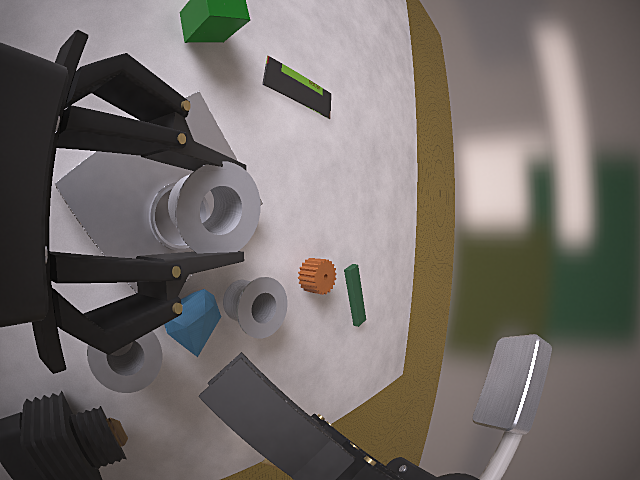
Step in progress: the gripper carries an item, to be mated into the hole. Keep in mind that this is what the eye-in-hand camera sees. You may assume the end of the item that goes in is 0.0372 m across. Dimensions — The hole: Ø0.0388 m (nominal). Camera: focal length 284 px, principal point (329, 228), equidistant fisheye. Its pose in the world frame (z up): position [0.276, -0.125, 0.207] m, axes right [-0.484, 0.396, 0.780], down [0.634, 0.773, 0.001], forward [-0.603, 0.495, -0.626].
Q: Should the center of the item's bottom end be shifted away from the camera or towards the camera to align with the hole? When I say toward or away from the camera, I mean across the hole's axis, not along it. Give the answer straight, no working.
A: Towards
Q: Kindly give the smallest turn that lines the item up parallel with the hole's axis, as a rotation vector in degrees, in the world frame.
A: [7, -6, 0]
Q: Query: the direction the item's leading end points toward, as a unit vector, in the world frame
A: [-0.11, -0.12, -0.99]
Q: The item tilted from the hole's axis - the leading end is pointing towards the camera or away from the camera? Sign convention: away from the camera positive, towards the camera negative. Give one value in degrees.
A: 2
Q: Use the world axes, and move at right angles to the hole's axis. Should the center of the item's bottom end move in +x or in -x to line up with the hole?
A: +x
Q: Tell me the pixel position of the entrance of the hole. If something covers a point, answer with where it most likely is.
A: (182, 216)
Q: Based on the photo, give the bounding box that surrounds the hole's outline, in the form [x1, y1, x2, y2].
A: [155, 186, 207, 245]
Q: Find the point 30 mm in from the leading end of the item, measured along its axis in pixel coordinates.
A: (218, 209)
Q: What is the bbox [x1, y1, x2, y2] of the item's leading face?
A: [168, 173, 222, 234]
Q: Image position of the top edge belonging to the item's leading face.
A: (195, 173)
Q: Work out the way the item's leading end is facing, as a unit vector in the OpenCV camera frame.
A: [-0.77, -0.16, 0.62]
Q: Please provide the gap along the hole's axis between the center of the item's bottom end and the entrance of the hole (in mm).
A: 20 mm
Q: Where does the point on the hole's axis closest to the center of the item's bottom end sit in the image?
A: (194, 215)
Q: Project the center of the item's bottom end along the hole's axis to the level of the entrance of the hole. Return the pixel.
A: (184, 206)
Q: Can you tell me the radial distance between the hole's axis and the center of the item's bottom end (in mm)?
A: 7 mm
